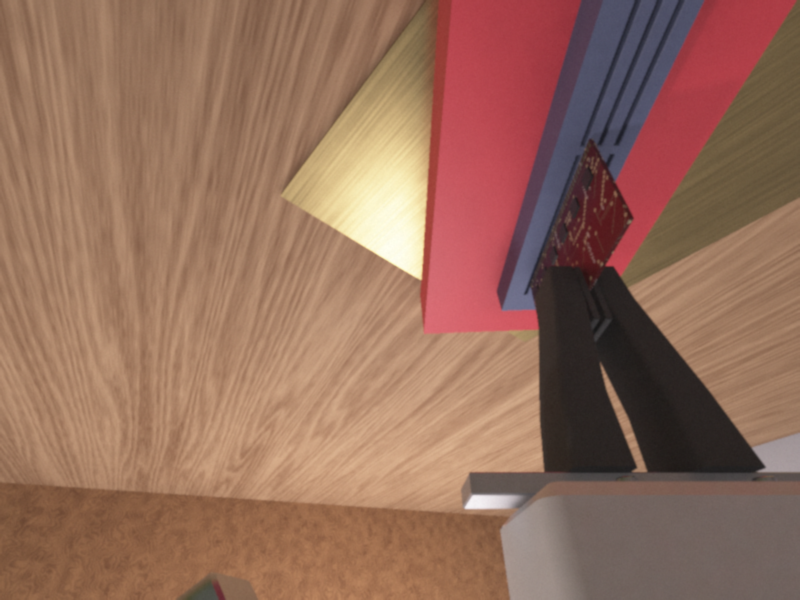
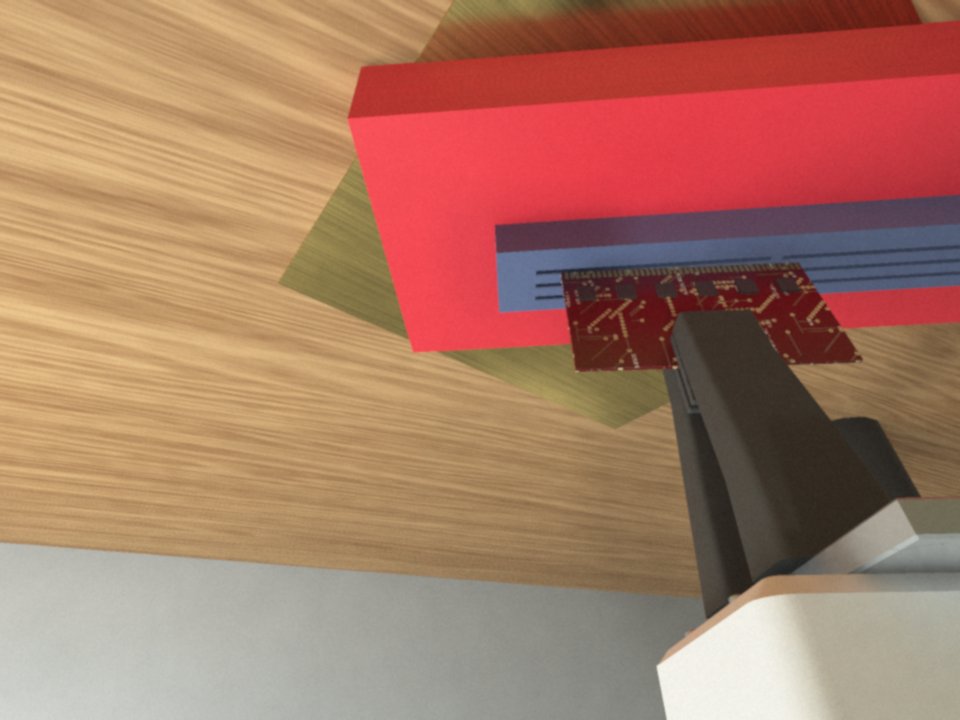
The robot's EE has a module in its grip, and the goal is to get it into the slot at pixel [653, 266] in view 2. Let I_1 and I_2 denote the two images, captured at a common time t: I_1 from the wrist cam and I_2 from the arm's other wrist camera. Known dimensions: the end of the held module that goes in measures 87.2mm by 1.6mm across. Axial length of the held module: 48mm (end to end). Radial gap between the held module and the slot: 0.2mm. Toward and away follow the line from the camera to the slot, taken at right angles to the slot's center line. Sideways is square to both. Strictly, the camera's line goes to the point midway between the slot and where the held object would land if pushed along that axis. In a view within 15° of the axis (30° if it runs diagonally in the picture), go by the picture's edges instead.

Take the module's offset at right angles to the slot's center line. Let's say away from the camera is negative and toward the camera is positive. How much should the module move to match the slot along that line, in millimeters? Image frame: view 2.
+4.5 mm
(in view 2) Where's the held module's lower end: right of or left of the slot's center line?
right
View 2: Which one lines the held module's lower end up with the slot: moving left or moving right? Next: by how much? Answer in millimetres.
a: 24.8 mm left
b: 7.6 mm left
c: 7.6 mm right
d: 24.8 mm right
b
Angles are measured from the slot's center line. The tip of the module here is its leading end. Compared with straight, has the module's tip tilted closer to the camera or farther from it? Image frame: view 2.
Farther from the camera.
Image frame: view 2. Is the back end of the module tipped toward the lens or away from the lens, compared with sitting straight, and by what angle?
Toward the lens, 5°
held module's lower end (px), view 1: (555, 224)
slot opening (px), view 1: (547, 237)
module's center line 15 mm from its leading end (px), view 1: (562, 246)
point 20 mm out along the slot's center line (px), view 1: (560, 265)
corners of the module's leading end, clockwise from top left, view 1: (586, 143), (590, 143), (533, 281), (530, 281)
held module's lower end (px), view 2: (677, 268)
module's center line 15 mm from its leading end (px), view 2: (688, 295)
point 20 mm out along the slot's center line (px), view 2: (666, 305)
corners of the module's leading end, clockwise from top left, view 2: (566, 271), (792, 262), (790, 265), (566, 275)
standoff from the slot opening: 1.4 mm
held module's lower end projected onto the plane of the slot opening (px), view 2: (676, 266)
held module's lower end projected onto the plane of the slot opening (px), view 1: (554, 222)
